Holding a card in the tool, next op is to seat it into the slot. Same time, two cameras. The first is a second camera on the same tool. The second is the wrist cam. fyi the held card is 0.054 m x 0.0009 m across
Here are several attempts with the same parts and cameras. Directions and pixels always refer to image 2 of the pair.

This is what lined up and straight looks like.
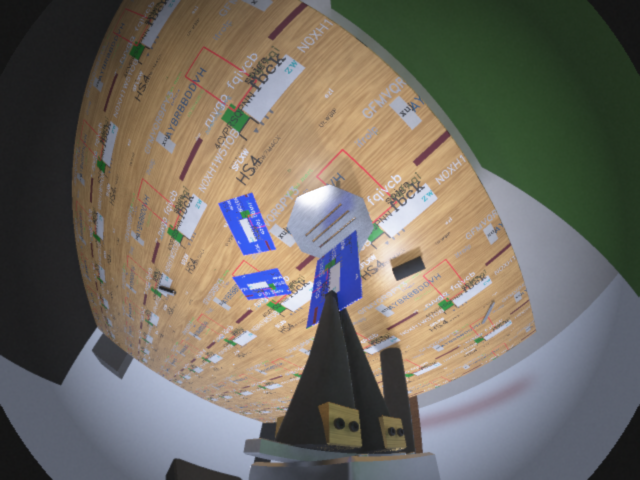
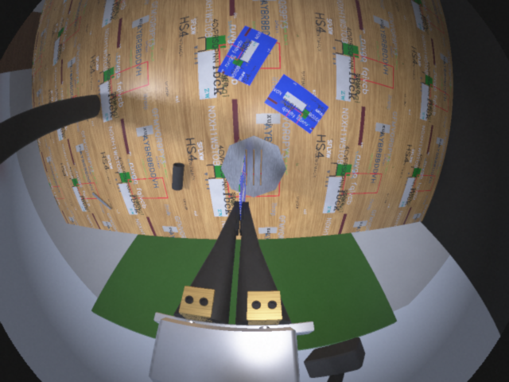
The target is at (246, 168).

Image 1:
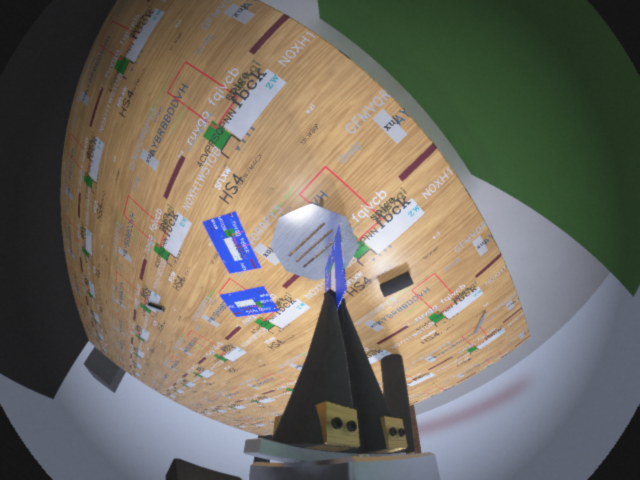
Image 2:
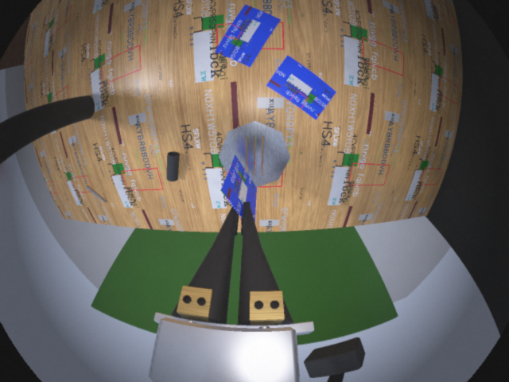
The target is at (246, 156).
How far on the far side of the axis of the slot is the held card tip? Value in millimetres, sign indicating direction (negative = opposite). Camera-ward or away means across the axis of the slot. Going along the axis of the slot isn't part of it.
17.1
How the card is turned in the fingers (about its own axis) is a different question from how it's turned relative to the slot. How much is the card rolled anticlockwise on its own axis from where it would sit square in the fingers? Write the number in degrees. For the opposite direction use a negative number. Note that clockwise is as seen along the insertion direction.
30
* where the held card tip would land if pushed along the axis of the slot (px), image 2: (246, 168)

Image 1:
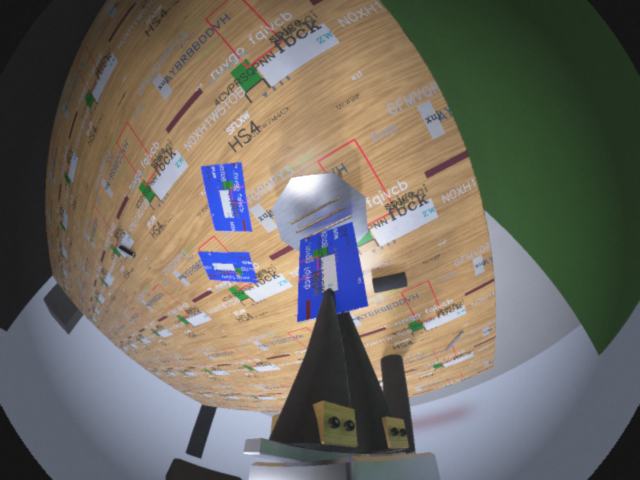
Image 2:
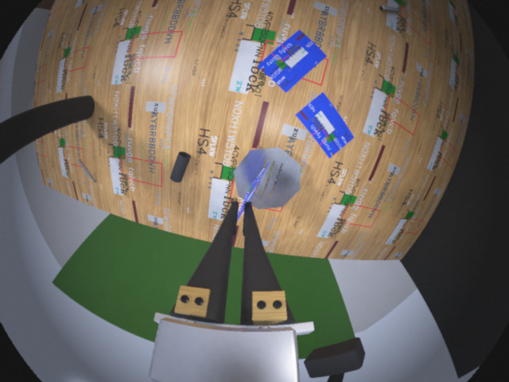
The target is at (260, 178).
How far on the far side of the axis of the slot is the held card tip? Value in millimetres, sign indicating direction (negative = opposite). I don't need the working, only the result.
-0.1
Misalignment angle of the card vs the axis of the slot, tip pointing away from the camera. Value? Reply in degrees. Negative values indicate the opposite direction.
6
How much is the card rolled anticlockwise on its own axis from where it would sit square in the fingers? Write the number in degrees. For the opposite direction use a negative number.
-23
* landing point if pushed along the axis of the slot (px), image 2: (260, 178)

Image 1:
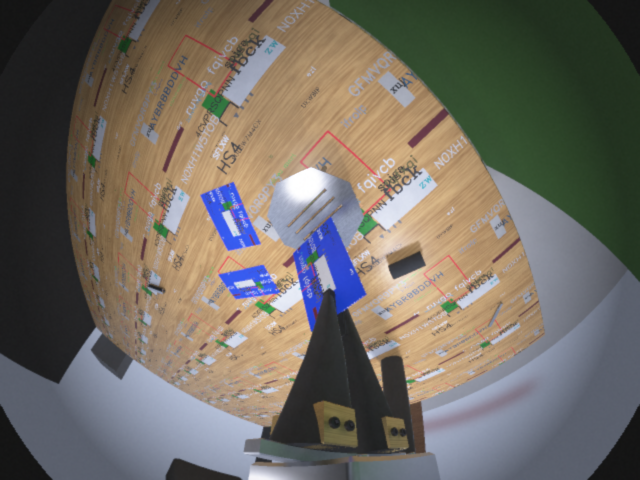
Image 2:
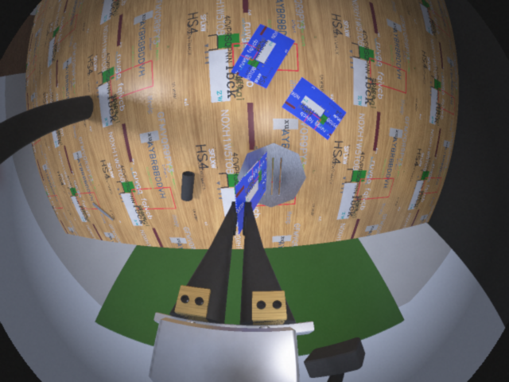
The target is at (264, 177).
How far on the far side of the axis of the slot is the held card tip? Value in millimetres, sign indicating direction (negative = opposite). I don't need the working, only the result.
-11.7
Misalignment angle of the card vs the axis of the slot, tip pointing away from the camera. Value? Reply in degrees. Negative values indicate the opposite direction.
-1
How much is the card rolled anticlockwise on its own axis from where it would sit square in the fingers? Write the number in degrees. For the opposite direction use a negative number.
1
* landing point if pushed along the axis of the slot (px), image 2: (265, 168)
